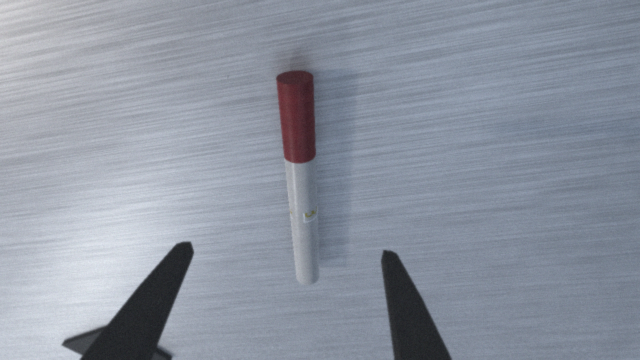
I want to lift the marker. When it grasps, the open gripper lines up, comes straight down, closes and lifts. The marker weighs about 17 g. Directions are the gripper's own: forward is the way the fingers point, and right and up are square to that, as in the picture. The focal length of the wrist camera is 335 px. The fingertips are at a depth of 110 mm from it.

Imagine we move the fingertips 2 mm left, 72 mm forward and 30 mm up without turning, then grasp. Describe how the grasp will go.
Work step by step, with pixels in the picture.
Open fingertips: [226, 75] and [367, 81]
Their height above the table: 6 mm
Way in: clear.
The fingers overlap it by 10 mm from their tips.
Width at the pads: 16 mm
Once gripped, the pads press on it head-on.
Weight: about 17 g
Center of mass: [302, 198], 68 mm horizontally from the middle of where it's gripped
The pads can hold that.
Answer: It's held firmly, and lifts cleanly.

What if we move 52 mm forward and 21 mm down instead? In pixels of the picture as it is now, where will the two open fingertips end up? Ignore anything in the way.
[236, 192] and [363, 197]
